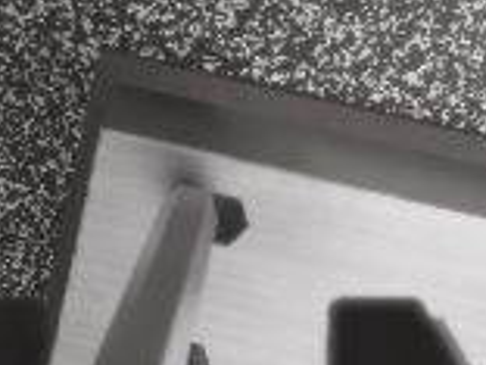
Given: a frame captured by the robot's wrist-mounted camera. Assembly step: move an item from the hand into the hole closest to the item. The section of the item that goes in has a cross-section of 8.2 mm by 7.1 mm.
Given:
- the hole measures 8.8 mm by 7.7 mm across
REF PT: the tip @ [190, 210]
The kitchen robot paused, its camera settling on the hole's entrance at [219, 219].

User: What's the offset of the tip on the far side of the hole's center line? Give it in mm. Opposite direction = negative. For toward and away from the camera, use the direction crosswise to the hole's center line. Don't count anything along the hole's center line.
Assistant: -2.9
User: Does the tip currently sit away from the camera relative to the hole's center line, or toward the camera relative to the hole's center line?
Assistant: toward
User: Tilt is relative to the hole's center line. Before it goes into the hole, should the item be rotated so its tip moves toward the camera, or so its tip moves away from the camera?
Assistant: It should be rotated so its tip moves toward the camera.
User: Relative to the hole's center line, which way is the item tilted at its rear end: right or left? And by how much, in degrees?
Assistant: left, 7°
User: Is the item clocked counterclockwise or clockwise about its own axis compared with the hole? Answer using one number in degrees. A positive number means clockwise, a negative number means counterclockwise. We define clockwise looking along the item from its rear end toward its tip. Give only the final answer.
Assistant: 1
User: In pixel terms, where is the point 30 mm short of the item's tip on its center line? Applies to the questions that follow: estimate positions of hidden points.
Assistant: [148, 339]
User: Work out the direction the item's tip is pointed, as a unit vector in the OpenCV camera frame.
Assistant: [0.14, -0.13, 0.98]
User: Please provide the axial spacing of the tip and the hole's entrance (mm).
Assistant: 3.4 mm
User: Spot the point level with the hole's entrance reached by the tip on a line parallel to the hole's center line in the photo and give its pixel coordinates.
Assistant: [190, 200]
